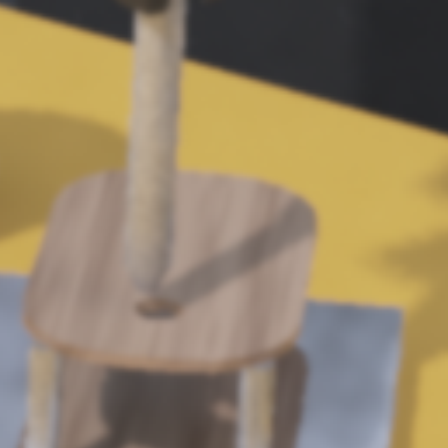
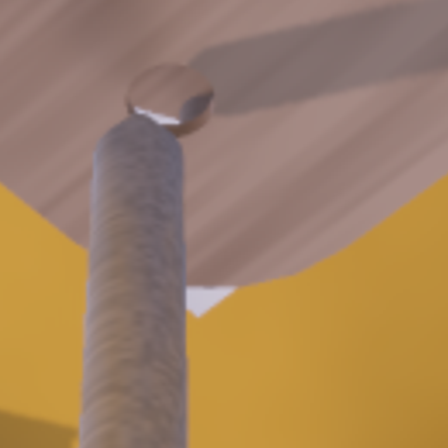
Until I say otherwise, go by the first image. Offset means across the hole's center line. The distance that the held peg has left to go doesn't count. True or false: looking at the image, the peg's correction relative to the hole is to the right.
True
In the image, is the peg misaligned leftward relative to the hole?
Yes
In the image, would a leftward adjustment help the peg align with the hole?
No
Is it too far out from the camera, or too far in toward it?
Too far in toward the camera, 1.6 mm.
